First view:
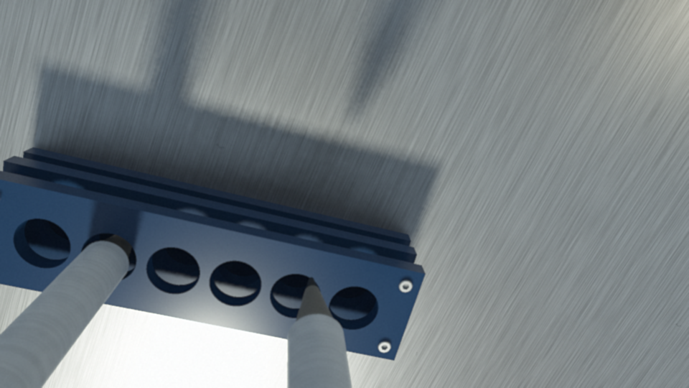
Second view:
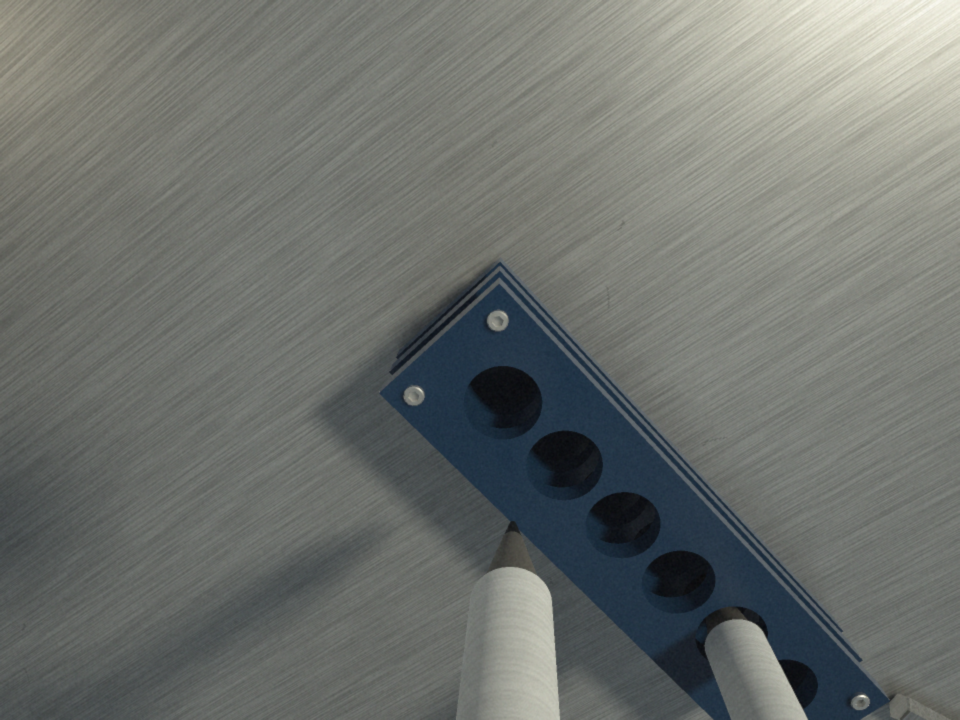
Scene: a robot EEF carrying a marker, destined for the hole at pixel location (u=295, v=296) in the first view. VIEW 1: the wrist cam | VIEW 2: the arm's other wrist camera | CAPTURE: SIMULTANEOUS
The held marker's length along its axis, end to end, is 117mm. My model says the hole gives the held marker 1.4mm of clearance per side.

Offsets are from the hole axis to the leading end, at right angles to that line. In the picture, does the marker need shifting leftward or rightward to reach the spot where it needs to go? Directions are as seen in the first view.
It needs shifting leftward.
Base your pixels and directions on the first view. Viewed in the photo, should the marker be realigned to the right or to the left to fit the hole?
Left
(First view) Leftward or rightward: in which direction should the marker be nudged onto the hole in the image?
Leftward
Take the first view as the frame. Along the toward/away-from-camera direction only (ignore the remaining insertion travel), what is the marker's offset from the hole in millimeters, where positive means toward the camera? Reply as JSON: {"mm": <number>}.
{"mm": 13.1}
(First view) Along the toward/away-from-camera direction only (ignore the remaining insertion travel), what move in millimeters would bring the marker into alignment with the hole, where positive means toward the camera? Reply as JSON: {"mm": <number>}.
{"mm": -13.1}
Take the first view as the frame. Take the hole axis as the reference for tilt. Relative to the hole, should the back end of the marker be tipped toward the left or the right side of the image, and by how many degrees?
Toward the left side, 2 degrees
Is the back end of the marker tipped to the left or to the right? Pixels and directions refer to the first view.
right
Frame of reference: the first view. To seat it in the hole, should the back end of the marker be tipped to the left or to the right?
left
